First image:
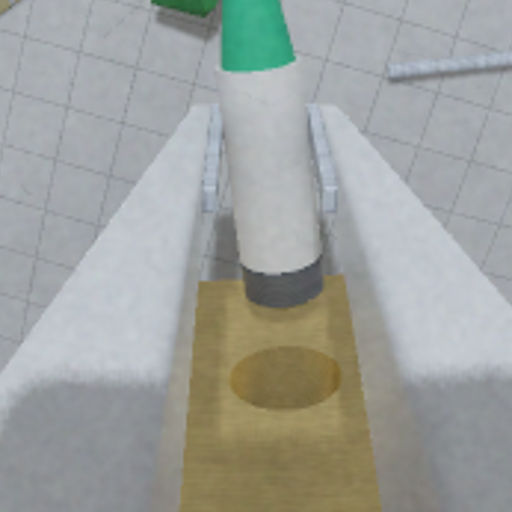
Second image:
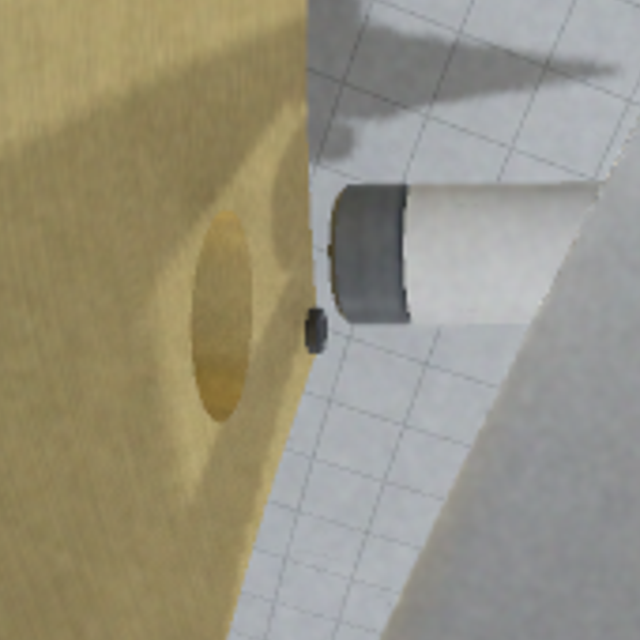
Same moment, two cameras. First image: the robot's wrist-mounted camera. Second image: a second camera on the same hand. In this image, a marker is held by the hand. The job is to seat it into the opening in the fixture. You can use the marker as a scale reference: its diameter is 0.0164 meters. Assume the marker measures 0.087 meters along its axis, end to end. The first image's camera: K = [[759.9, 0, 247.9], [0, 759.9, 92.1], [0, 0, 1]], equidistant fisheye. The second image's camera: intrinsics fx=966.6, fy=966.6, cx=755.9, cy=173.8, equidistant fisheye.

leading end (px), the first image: (284, 291)
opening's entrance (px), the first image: (285, 376)
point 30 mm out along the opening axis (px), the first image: (279, 236)
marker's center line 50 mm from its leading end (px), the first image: (256, 52)
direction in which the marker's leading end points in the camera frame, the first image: [0.12, 0.96, 0.25]
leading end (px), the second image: (342, 254)
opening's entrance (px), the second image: (224, 316)
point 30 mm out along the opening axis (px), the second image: (511, 331)
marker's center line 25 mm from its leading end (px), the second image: (553, 252)
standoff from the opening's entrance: 9.6 mm
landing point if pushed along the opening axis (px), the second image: (265, 250)
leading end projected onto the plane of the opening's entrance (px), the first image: (286, 330)
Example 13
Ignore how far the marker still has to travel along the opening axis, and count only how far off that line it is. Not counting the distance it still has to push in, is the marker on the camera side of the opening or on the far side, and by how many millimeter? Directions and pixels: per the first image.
On the far side, 17.0 mm.
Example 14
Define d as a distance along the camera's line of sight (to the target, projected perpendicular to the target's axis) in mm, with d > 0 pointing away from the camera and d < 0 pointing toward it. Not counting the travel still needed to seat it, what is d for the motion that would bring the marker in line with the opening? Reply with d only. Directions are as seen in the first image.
-17.0
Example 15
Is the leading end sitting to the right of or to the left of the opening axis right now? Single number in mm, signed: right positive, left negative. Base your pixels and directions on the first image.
0.5
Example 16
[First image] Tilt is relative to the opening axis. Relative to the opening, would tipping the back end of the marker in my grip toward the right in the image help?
Yes
